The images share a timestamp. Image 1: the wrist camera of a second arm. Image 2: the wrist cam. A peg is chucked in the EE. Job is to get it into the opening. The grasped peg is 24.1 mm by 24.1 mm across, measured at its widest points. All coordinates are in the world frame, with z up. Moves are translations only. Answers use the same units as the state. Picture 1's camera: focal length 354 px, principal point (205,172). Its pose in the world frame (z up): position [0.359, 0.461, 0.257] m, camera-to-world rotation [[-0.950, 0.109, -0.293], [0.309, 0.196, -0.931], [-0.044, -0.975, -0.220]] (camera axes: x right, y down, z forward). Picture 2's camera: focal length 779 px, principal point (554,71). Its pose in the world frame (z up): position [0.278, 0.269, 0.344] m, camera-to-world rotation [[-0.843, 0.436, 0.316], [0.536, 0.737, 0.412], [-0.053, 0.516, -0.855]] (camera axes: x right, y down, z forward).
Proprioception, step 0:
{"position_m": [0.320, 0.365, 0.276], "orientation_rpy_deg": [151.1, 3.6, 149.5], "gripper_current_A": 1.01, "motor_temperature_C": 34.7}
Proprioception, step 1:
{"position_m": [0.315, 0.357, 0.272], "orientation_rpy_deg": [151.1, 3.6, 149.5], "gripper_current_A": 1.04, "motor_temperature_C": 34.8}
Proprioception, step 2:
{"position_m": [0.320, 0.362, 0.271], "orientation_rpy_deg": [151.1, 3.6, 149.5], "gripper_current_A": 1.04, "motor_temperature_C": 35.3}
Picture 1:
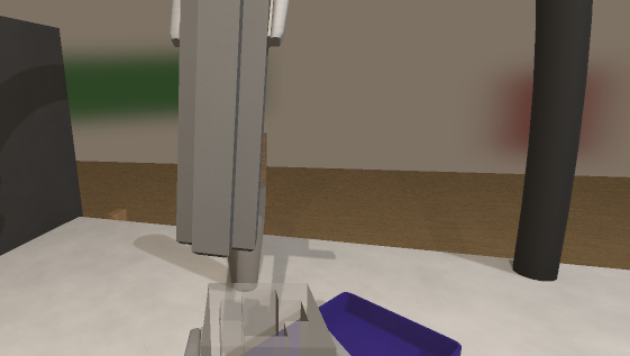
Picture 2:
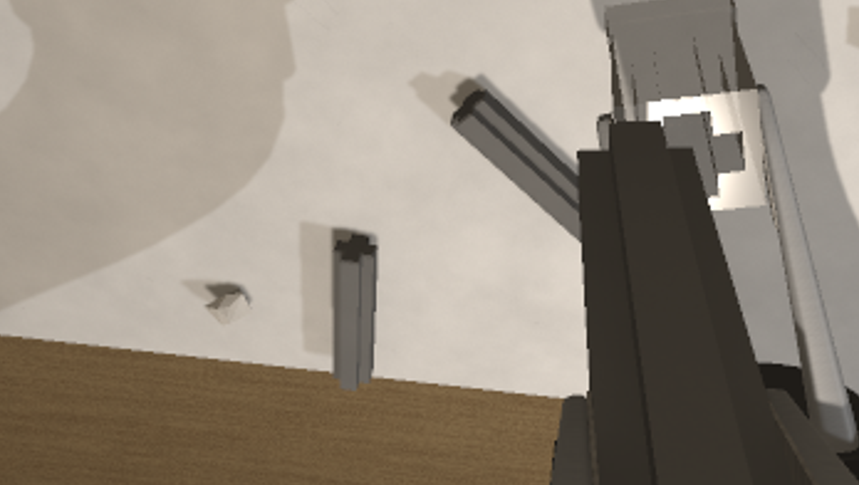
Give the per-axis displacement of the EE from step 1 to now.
[0.005, 0.005, -0.001]

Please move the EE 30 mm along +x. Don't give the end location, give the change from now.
[0.030, 0.000, 0.000]

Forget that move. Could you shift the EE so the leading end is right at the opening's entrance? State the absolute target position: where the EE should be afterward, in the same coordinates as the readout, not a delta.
[0.313, 0.378, 0.255]
